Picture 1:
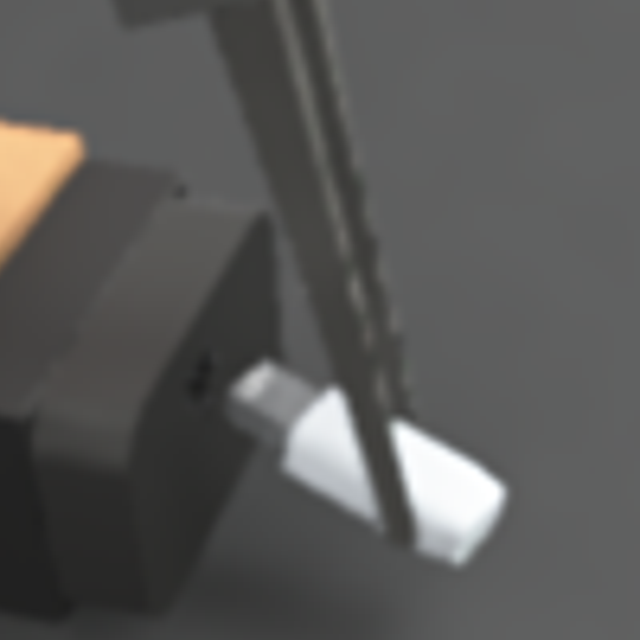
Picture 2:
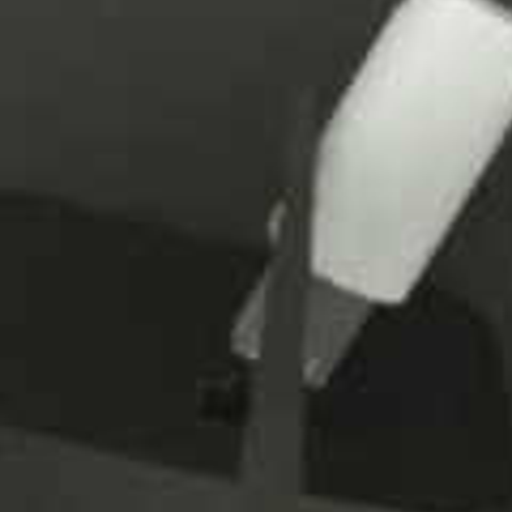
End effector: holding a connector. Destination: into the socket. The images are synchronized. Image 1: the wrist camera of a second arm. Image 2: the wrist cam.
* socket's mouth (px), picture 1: (201, 377)
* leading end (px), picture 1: (244, 389)
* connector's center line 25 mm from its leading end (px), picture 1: (355, 454)
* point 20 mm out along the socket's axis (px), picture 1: (301, 394)
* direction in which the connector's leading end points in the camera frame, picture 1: [-0.82, -0.52, 0.23]
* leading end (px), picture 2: (274, 360)
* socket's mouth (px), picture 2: (249, 411)
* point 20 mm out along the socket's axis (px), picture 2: (284, 291)
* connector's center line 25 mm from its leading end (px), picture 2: (375, 197)
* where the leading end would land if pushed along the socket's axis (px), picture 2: (258, 412)
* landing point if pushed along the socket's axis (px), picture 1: (198, 381)

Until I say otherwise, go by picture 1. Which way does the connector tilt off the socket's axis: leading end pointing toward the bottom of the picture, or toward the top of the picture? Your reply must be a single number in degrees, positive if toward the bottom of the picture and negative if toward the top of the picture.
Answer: -19

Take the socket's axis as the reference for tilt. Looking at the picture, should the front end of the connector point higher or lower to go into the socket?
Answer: lower

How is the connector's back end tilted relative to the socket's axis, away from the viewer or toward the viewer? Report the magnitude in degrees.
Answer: 4° toward

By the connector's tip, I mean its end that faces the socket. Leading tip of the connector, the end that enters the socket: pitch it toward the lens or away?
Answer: Toward the lens

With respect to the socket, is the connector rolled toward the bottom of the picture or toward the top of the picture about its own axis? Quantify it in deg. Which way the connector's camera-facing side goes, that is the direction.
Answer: 0°

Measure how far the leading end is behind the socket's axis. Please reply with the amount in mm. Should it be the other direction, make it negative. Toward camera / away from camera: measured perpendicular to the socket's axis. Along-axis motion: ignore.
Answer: -0.9

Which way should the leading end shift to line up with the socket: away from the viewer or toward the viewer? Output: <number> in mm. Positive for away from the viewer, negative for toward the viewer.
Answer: 0.9

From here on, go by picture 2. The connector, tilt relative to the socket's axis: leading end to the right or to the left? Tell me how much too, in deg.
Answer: 13° left
